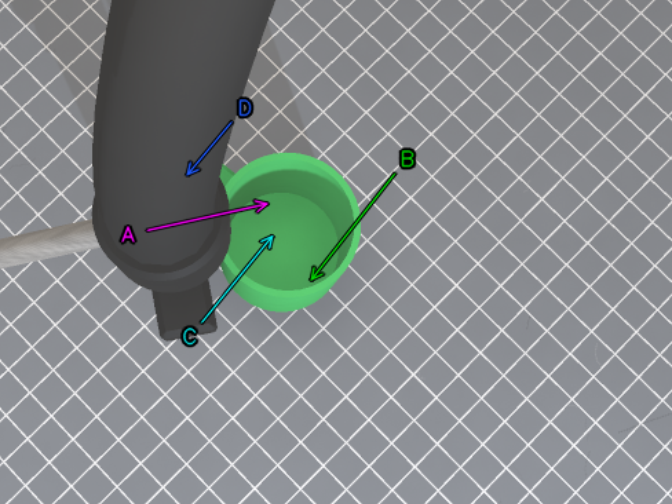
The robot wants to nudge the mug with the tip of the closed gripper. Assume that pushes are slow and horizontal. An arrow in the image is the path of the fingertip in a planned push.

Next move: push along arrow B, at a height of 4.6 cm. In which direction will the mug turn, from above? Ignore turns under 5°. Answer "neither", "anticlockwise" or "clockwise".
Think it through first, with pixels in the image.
The push goes from (394, 173) to (311, 279).
In the image, it goes mostly down.
The center of mass is at (275, 232).
The push's line passes right of the center of mass.
Pushing down, right of the center of mass, turns it clockwise.
Answer: clockwise
